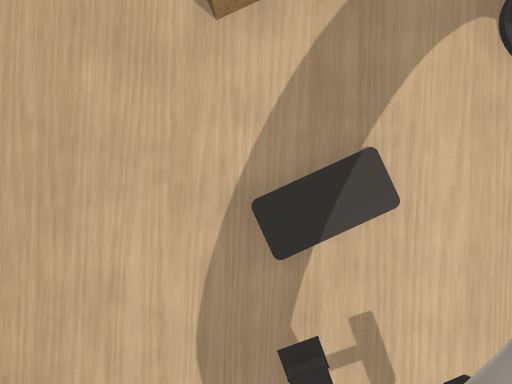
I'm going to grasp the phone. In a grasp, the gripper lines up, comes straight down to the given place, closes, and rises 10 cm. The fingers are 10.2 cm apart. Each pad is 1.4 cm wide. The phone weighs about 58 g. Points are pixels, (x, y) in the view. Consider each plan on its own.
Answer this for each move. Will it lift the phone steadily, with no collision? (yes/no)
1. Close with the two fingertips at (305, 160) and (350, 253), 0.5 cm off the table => yes
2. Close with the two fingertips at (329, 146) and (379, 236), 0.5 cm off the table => yes
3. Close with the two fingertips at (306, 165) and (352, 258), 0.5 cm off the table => yes
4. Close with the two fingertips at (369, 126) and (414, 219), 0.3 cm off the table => no
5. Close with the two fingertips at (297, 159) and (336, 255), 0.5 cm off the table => yes
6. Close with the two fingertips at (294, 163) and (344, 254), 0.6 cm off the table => yes
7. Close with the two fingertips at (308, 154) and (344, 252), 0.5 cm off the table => yes
